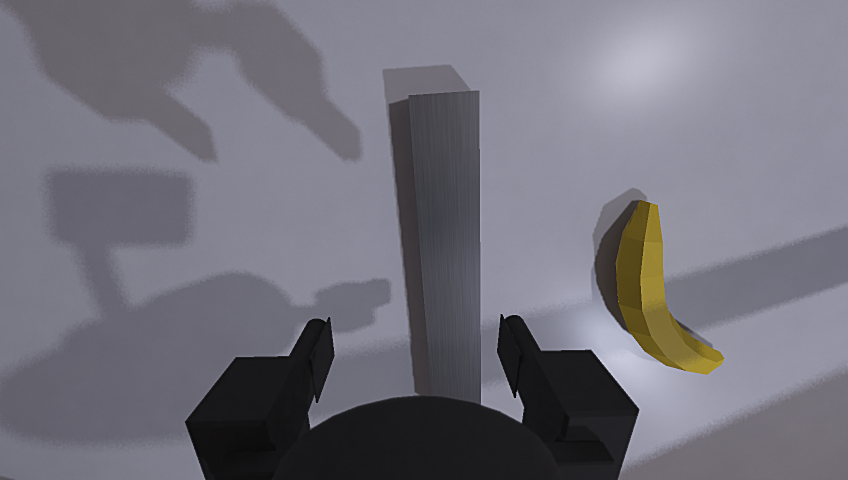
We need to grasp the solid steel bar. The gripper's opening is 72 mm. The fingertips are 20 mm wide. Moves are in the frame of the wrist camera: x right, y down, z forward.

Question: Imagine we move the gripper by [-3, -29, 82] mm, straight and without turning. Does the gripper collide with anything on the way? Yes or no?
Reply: Yes
